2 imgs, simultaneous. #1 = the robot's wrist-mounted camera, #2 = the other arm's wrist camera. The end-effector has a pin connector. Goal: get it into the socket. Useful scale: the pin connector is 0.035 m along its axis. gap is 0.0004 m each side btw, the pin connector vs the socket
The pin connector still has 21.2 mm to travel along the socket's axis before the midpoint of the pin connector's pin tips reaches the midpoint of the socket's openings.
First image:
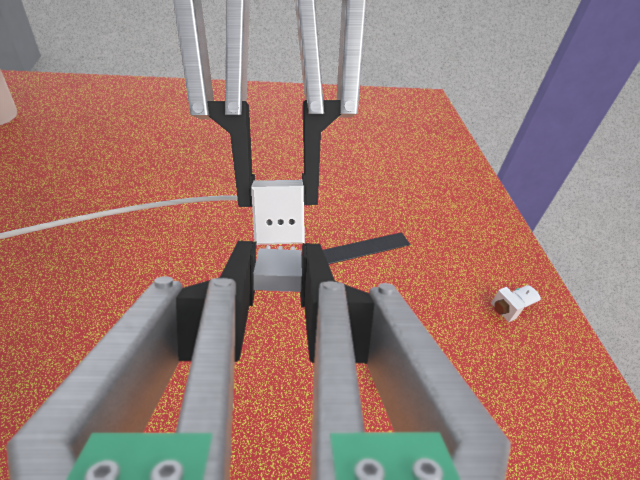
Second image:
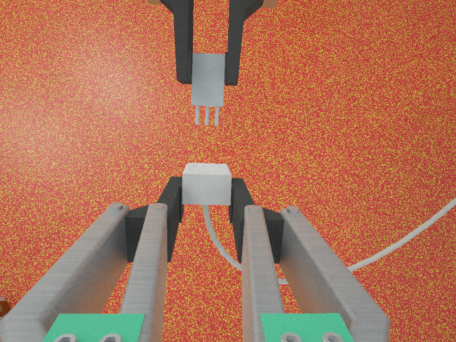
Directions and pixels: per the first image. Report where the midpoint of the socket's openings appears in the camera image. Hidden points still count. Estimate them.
(280, 222)

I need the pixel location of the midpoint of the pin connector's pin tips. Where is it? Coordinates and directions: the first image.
(280, 248)

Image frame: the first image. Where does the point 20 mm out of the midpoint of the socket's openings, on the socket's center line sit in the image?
(279, 235)

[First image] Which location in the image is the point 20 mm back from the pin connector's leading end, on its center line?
(278, 266)

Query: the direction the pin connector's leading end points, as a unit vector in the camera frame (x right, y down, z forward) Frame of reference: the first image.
[-0.05, -0.32, 0.95]

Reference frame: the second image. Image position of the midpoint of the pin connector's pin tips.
(206, 125)

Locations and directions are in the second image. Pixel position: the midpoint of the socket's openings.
(205, 166)

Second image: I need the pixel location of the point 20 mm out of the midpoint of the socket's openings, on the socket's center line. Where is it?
(207, 127)

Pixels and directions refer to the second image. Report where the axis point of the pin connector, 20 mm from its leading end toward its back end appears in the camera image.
(208, 85)

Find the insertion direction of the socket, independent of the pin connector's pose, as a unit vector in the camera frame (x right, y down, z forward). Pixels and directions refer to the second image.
[-0.04, 0.98, 0.18]

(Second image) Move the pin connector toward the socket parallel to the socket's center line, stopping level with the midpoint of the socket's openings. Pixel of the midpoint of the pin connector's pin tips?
(205, 164)

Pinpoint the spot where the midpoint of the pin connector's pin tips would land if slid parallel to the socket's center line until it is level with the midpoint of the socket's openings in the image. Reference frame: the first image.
(281, 232)

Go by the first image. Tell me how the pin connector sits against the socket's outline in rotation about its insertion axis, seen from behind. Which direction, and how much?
Clockwise, 4 degrees

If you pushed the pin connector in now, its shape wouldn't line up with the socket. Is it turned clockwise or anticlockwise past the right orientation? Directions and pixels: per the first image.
It's turned clockwise past it.

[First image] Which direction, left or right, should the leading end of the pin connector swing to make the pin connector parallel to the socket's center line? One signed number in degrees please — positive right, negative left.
-1

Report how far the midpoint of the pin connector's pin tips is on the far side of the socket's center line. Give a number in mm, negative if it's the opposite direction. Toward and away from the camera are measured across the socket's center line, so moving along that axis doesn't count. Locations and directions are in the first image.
5

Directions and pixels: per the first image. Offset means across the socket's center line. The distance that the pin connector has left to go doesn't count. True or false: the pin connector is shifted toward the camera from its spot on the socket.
False
